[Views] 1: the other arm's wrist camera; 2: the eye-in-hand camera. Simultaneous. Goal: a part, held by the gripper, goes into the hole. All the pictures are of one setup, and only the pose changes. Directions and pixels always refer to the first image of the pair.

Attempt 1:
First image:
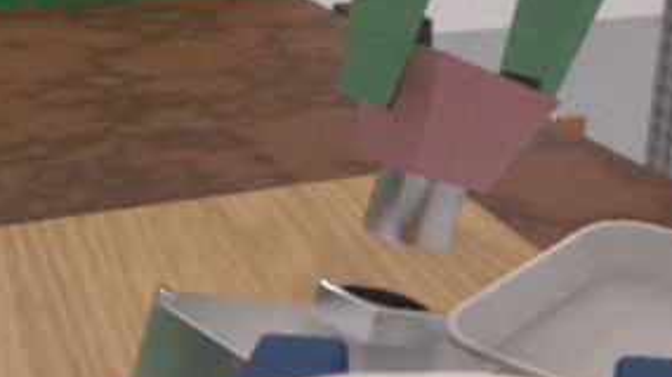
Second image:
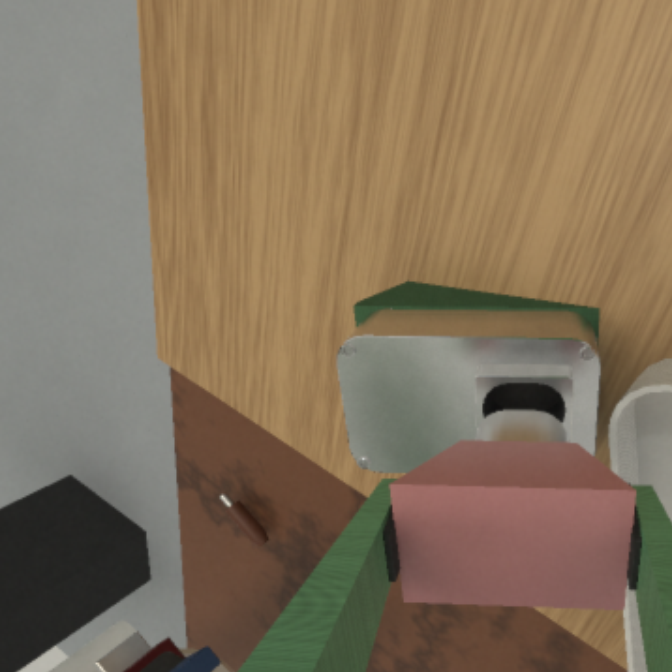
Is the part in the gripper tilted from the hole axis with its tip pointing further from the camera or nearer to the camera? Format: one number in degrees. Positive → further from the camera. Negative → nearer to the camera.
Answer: 0

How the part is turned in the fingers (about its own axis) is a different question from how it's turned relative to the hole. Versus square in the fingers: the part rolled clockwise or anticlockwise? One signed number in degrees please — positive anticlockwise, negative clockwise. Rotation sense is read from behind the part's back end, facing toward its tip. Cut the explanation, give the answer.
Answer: 0

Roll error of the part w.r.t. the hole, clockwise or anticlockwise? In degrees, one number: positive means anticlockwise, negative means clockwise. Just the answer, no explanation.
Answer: 0

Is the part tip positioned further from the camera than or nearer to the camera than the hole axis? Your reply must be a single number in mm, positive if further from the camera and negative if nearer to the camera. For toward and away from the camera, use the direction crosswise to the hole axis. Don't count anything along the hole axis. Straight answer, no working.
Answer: 0.0

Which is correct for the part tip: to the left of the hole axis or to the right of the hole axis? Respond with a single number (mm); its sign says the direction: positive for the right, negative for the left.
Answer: 0.0
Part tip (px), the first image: x=404, y=239

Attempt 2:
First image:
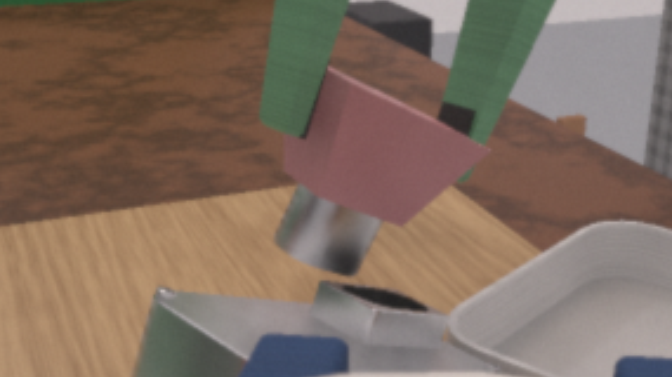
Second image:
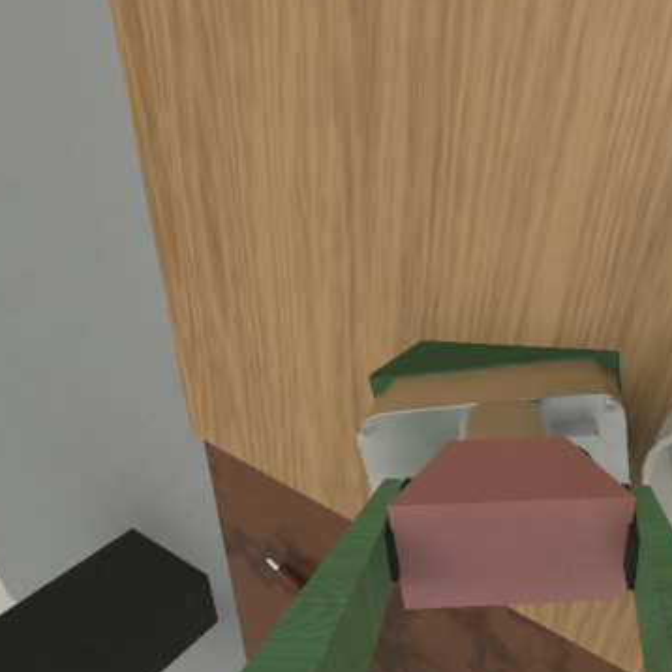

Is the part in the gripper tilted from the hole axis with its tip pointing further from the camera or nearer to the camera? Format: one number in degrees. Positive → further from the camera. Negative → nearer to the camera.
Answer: 2

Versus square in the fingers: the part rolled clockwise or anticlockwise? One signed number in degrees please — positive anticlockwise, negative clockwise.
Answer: 0

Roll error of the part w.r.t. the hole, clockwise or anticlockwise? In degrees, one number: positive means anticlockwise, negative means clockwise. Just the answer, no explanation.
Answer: -8

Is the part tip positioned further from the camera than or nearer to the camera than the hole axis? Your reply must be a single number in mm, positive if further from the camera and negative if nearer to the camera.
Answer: 6.5

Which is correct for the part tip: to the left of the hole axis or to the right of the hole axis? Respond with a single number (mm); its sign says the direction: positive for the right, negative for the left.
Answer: -24.8
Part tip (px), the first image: x=314, y=258

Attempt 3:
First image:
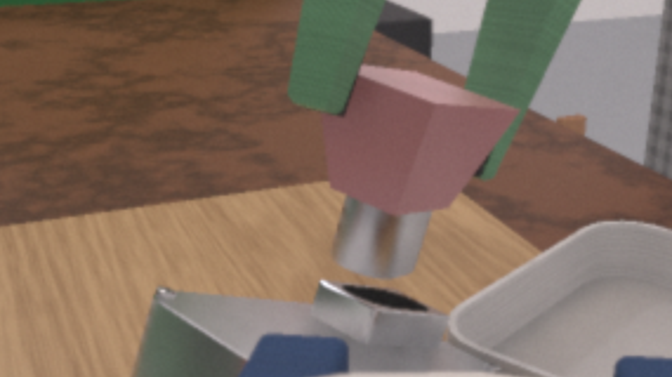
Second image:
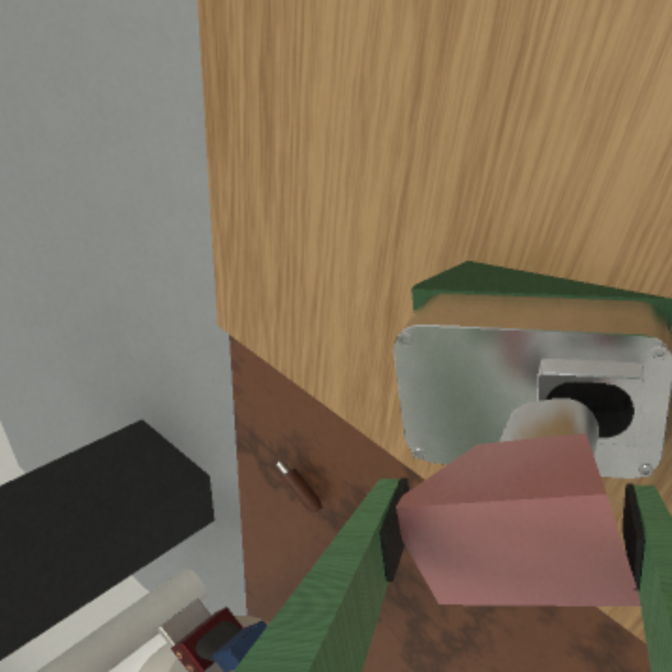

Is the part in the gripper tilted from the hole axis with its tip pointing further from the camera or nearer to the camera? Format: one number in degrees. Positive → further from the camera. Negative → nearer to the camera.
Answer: 8

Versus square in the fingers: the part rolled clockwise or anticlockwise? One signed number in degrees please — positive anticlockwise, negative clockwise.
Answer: 18

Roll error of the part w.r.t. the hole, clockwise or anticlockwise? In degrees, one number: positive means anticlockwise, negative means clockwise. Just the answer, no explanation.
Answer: 17

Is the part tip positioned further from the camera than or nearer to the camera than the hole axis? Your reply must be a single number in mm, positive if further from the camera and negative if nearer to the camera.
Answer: -8.3

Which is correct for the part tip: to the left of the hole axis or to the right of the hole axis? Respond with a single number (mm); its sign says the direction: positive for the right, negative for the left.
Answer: -7.2
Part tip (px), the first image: x=372, y=263
